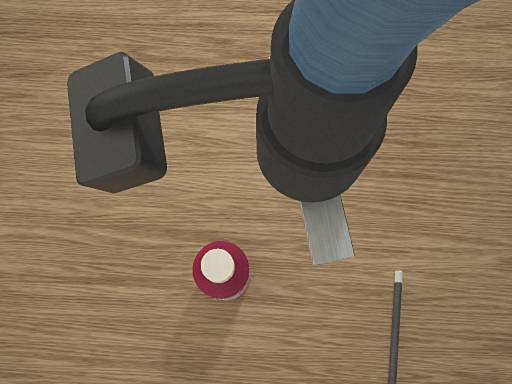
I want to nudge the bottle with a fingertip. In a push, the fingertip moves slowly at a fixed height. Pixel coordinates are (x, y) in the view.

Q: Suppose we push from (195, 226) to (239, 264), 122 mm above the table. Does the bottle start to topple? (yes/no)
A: yes
